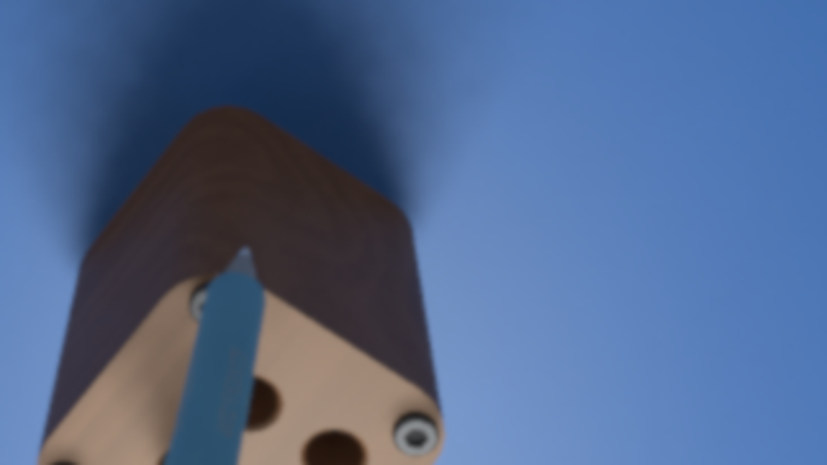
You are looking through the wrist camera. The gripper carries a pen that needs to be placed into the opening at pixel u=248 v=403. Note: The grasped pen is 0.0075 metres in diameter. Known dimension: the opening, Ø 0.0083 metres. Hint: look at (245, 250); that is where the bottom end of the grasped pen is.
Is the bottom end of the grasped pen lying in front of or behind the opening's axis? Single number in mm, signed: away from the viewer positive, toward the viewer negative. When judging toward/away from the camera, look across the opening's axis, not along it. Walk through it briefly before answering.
Leading end at (245, 250), opening at (248, 403)
Gap along the axis ≈ 1.9 mm
Pushed straight in, it lands at (246, 242)
Its miss has a component of 160.2 px toward the viewer
Scale that way ≈ 6.44 px/mm
Offset = 160.2 / 6.44 = 24.9 mm
So: -24.9
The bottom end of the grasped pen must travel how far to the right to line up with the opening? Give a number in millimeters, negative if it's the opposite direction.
1.0
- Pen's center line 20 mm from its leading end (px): (228, 334)
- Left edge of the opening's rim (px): (218, 402)
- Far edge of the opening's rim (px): (248, 428)
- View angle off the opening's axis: 35°
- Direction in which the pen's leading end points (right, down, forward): [0.16, -0.35, 0.92]
